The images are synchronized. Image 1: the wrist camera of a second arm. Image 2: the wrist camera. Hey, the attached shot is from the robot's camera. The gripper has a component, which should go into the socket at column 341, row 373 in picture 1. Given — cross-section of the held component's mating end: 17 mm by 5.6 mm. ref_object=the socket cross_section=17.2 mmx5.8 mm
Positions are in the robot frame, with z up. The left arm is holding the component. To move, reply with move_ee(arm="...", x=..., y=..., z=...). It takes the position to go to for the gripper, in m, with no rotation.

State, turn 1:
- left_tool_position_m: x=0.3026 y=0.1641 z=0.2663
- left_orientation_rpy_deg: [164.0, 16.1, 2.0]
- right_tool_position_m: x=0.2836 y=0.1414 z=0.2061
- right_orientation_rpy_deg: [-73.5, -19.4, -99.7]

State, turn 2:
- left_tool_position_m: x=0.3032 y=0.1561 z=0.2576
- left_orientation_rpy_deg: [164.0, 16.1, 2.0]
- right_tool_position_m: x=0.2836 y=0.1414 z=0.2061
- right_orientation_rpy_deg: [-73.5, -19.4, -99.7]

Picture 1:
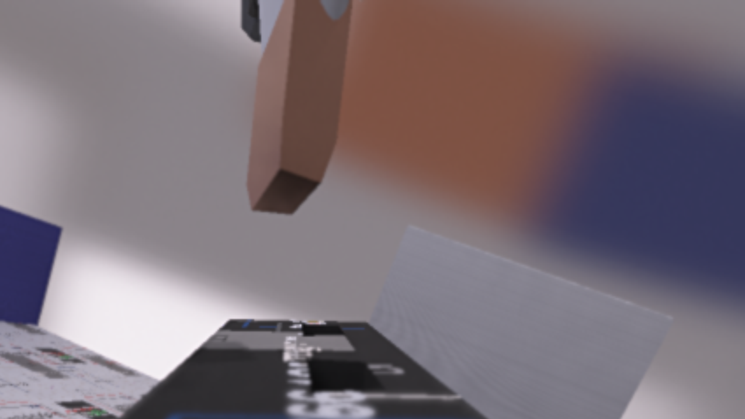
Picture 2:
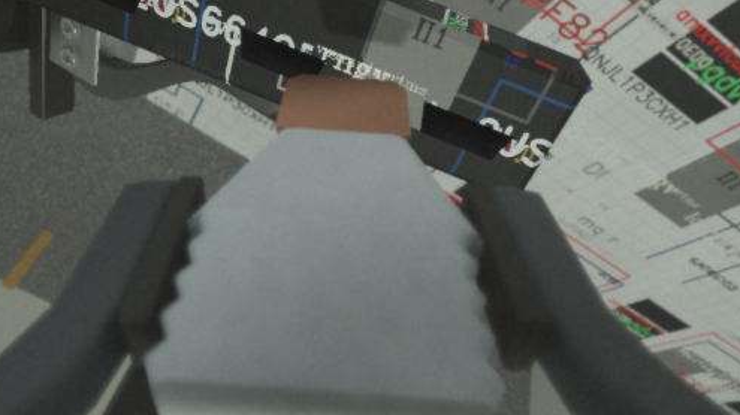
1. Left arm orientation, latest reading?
[164.0, 16.1, 2.0]

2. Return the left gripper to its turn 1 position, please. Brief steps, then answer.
Now at x=0.3032 y=0.1561 z=0.2576
Move by x=-0.0006 y=0.0080 z=0.0087
x: 0.3032 - 0.0006 = 0.3026
y: 0.1561 + 0.0080 = 0.1641
z: 0.2576 + 0.0087 = 0.2663
Answer: move_ee(arm="left", x=0.3026, y=0.1641, z=0.2663)

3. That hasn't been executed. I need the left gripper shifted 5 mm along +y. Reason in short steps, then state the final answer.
Now at x=0.3032 y=0.1561 z=0.2576
Move by x=0.0000 y=0.0050 z=0.0000
x: 0.3032 + 0.0000 = 0.3032
y: 0.1561 + 0.0050 = 0.1611
z: 0.2576 + 0.0000 = 0.2576
Answer: move_ee(arm="left", x=0.3032, y=0.1611, z=0.2576)
